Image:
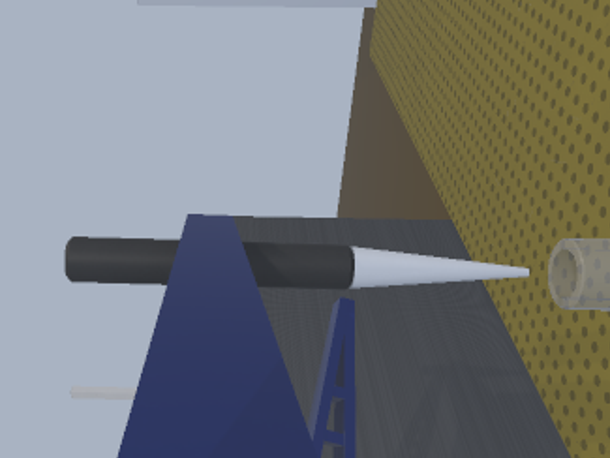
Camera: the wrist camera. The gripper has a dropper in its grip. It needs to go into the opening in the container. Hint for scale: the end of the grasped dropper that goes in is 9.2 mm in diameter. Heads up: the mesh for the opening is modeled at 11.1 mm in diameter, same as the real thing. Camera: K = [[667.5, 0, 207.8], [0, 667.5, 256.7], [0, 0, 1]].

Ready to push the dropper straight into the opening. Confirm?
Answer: Yes. It's lined up and straight, so guide it straight in.
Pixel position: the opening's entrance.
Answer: (563, 273)
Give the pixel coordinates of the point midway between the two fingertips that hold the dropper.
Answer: (208, 250)
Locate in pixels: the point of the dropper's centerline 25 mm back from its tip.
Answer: (414, 269)
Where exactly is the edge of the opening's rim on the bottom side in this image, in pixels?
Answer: (563, 299)
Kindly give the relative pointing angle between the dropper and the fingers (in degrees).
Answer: 91
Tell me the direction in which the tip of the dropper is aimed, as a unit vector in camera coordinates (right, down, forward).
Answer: [1.00, 0.03, -0.01]
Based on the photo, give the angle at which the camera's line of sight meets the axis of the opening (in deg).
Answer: 63
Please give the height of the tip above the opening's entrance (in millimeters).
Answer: 7.9
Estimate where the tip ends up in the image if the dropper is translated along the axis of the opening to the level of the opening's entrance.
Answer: (563, 273)
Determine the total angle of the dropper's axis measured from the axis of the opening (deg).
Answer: 1
